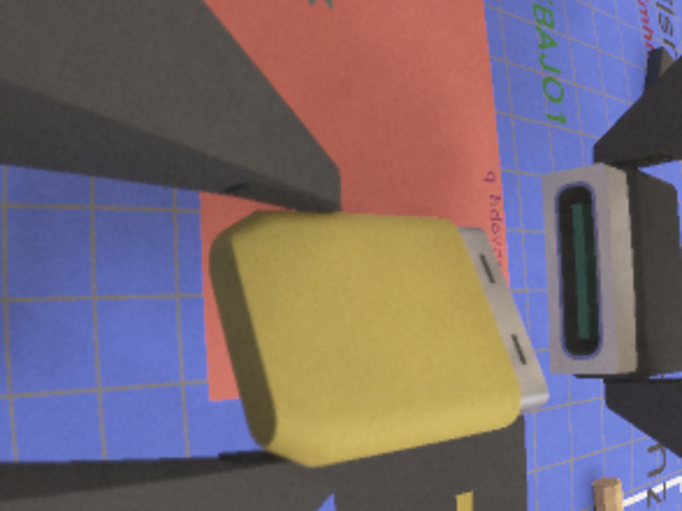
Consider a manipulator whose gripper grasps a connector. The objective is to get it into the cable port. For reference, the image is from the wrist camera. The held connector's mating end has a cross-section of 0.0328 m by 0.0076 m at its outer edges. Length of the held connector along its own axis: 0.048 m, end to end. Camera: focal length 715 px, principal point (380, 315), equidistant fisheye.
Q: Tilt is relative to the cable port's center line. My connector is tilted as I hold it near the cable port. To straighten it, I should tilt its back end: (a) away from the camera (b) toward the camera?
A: b
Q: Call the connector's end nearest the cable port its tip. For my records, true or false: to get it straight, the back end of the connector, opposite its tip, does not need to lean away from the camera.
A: True
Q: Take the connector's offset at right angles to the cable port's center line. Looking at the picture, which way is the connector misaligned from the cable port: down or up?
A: Down
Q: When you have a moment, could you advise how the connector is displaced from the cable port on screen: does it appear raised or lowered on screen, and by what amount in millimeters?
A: Lowered, 9.5 mm
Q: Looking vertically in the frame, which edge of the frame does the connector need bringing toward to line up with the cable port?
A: The top edge
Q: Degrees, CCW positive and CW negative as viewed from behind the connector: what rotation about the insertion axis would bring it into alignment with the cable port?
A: -23°
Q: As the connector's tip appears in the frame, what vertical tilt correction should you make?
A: Tip tilted down
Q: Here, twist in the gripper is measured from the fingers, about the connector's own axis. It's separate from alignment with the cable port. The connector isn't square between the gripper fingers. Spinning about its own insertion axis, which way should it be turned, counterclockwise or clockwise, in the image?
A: clockwise
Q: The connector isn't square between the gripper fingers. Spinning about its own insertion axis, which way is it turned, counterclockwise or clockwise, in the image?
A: counterclockwise
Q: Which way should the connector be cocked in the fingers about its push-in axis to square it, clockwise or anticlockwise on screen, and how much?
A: clockwise, 23°
